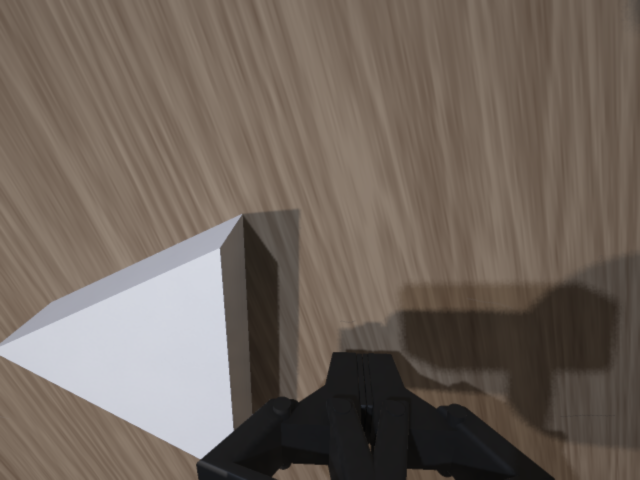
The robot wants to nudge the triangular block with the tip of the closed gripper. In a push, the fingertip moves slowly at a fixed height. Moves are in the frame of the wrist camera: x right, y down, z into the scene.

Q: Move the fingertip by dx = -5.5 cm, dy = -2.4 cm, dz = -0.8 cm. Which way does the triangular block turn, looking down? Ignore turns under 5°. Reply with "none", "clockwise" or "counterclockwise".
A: counterclockwise

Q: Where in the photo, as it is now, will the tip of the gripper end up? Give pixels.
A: (179, 300)

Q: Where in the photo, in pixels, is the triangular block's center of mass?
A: (168, 341)

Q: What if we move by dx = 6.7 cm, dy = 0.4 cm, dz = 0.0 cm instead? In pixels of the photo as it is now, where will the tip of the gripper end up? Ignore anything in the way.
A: (573, 383)
